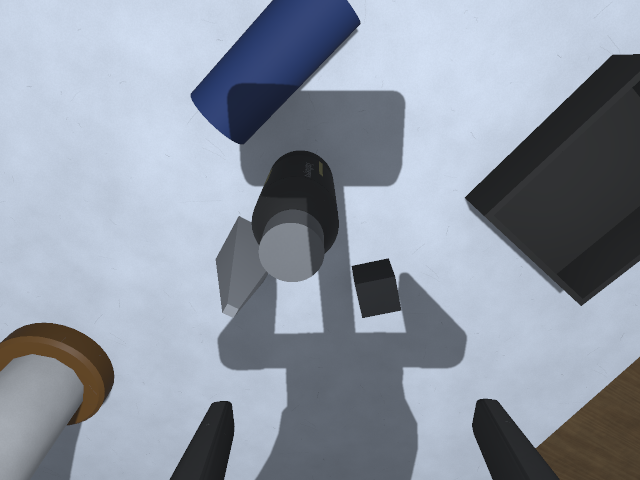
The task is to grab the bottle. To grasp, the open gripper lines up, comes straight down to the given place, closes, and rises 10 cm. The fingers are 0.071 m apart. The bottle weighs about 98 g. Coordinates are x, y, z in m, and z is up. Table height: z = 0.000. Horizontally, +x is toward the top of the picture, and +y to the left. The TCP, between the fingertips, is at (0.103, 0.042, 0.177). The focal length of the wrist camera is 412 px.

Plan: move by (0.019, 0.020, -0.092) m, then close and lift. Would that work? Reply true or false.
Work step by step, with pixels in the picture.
Open fingertips: (223, 236) and (371, 234)
Their height above the table: 0.086 m
Way in: clear.
The fingers overlap it by 0.024 m from their tips.
Width at the pads: 0.033 m
Once gripped, the pads press on it about 30° from head-on.
Weight: about 98 g
Center of mass: (297, 206), 0.002 m horizontally from the middle of where it's gripped
The pads can hold that.
Answer: true

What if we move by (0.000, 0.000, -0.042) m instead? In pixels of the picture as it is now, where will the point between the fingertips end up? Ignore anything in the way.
(345, 329)

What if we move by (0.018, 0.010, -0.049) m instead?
(319, 280)

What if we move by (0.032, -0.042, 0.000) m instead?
(518, 324)

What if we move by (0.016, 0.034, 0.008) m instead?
(228, 391)

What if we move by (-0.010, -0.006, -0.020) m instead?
(364, 392)
